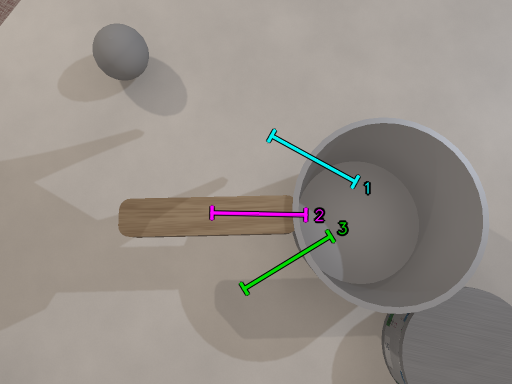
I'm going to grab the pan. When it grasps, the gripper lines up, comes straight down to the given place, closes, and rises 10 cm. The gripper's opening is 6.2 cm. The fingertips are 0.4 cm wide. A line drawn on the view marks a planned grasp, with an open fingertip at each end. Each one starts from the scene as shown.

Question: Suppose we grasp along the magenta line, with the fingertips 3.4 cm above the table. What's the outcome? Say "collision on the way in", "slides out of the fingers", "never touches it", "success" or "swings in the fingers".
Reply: collision on the way in

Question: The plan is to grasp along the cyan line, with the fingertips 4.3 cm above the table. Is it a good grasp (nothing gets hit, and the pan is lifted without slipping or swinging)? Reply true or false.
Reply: false
